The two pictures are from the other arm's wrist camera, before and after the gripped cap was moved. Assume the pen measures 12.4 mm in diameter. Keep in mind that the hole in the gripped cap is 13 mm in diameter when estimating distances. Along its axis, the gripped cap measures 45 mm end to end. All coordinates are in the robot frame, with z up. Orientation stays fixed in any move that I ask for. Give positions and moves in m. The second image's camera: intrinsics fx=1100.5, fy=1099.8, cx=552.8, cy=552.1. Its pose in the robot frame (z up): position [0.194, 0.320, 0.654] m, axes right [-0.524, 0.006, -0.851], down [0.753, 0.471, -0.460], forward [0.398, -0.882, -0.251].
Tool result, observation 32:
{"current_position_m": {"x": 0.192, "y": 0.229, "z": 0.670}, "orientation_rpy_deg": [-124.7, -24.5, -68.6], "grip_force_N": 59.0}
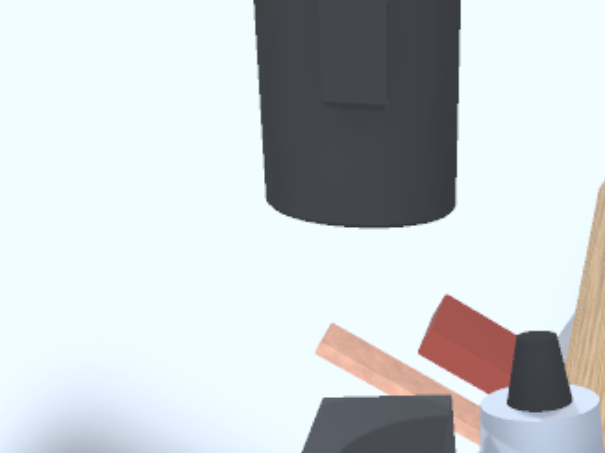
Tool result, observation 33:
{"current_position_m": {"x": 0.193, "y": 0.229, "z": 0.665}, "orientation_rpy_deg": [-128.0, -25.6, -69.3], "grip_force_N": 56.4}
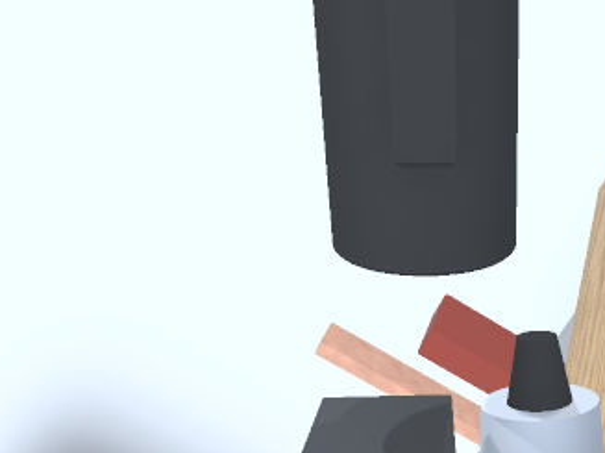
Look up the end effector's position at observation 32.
{"x": 0.192, "y": 0.229, "z": 0.670}

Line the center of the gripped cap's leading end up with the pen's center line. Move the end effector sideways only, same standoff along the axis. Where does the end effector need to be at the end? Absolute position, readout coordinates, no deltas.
{"x": 0.188, "y": 0.226, "z": 0.657}

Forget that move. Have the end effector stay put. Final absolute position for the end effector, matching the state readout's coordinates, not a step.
{"x": 0.193, "y": 0.229, "z": 0.665}
